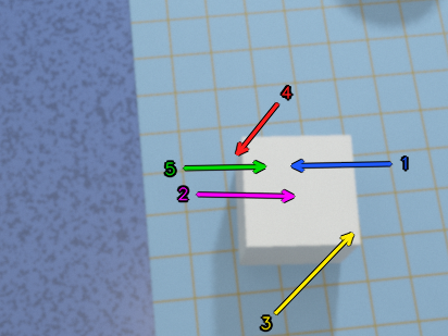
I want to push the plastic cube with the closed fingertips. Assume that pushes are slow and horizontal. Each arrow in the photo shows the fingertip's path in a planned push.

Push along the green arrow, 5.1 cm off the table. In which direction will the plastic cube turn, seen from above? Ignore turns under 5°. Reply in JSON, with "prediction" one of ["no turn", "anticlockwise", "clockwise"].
{"prediction": "clockwise"}
